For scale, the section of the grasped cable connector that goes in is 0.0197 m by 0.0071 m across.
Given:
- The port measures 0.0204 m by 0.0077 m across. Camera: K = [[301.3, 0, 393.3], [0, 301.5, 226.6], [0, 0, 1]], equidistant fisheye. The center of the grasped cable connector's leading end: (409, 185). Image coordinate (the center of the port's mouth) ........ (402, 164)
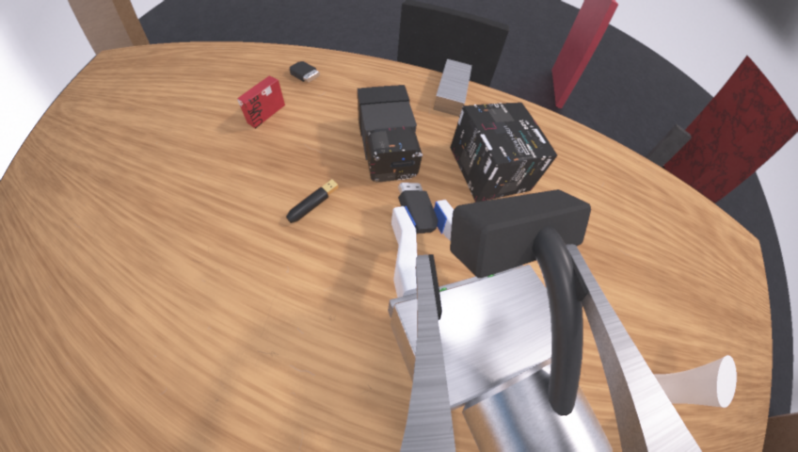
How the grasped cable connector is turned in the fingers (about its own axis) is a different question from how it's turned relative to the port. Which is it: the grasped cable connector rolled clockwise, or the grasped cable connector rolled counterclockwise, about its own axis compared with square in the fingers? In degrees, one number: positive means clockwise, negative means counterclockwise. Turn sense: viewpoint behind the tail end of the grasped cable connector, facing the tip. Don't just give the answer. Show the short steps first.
Across its tip, its midline runs from (398, 185) to (419, 185)
Square in the fingers, that would run from (397, 186) to (420, 183)
So it's rolled about 16° clockwise
Answer: 16
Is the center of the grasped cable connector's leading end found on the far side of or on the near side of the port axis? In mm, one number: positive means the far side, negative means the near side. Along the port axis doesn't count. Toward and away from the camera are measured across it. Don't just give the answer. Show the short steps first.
Tip at (409, 185), port at (402, 164)
Gap along the axis ≈ 23.1 mm
Pushed straight in, it lands at (403, 162)
Its miss has a component of 1.1 px to the near side
Scale that way ≈ 0.71 px/mm
Offset = 1.1 / 0.71 = 1.5 mm
Answer: -1.5
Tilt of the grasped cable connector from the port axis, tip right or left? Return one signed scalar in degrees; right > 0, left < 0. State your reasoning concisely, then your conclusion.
Tip at (409, 185)
30 mm back along its center line: (421, 218)
If it were straight, that would be at (417, 218)
The difference has a component of 3.9 px right
At about 1.34 px/mm, that's 3.9 / 1.34 = 2.9 mm
Its tail end leans asin(2.9 / 30) = 6° that way, so its tip points left
Answer: -6
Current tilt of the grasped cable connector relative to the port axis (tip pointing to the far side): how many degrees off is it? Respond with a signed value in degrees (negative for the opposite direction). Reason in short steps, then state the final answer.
Tip at (409, 185)
30 mm back along its center line: (421, 218)
If it were straight, that would be at (417, 218)
The difference has a component of 0.7 px to the far side
At about 0.57 px/mm, that's 0.7 / 0.57 = 1.2 mm
Its tail end leans asin(1.2 / 30) = 2° that way, so its tip points to the near side
Answer: -2
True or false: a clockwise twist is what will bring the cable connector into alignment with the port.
False
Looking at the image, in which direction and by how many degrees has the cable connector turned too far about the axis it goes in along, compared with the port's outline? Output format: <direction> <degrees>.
clockwise 24
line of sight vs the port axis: 54°
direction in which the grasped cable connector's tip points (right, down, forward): [-0.28, -0.88, 0.39]
